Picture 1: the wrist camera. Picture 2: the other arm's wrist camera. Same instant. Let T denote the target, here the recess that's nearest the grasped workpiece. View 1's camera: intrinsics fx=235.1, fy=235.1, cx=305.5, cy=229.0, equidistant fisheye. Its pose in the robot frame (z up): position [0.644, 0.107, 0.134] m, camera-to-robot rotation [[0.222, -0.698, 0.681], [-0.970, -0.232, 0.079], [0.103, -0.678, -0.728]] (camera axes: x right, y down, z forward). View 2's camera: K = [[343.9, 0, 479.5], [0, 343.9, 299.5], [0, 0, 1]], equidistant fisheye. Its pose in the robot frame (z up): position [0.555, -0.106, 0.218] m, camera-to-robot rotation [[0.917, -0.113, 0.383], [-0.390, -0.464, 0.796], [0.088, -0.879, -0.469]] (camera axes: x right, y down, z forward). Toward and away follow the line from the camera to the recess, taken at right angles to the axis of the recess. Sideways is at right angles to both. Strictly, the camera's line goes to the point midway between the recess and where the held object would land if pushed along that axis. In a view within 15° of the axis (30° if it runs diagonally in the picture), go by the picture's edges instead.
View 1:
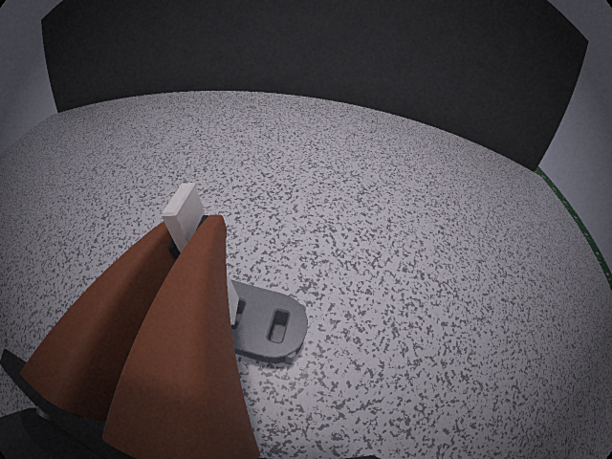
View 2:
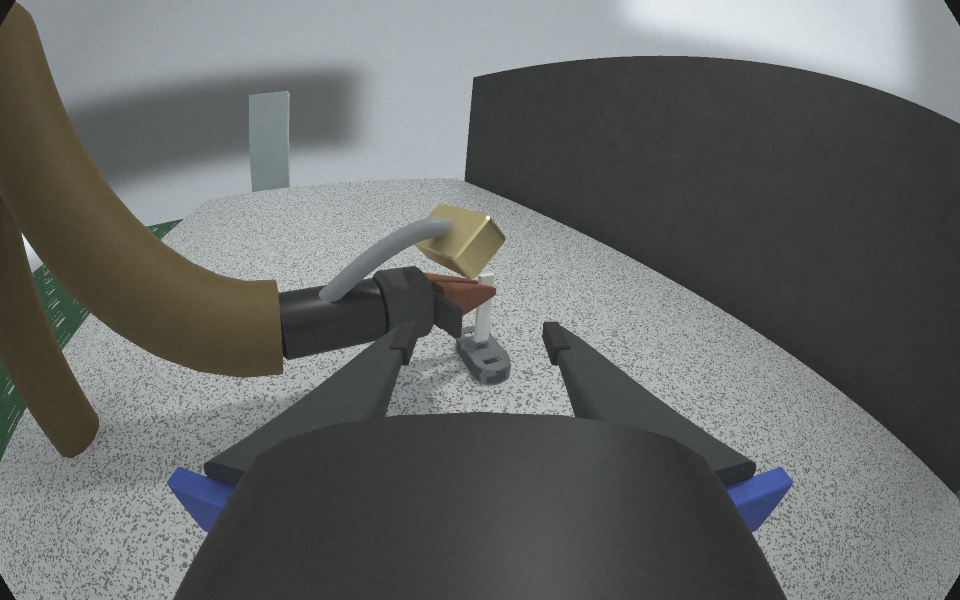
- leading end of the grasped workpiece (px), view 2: (481, 340)
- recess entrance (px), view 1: (234, 313)
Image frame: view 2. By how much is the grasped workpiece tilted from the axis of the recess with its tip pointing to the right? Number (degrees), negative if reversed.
1.2
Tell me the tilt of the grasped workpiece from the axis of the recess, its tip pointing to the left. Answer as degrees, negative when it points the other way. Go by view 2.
-1.2
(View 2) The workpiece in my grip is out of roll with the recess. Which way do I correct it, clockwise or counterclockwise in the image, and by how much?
Clockwise, by 11.3°.
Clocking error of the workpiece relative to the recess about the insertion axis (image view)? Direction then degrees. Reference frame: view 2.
CCW 11.3 deg
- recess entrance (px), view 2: (481, 345)
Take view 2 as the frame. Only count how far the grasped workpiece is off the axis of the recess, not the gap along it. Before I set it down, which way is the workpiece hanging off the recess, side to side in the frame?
Left
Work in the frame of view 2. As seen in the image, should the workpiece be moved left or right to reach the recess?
Right
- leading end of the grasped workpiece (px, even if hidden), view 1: (232, 310)
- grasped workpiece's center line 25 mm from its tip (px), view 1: (216, 282)
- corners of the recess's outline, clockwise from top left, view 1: (233, 297), (246, 300), (235, 329), (222, 325)
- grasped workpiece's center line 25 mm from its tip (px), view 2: (483, 317)
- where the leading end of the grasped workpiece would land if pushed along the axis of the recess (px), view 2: (480, 346)
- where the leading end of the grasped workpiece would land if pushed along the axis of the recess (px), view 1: (234, 316)
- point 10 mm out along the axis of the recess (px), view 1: (231, 305)
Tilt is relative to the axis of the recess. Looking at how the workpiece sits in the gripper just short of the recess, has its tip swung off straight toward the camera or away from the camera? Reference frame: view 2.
Its tip has swung 6.6° toward the camera.
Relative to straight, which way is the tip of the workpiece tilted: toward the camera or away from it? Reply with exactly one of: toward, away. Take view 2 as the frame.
toward
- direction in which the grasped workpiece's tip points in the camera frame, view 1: [0.00, 0.72, 0.69]
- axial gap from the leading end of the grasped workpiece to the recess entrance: 7.6 mm
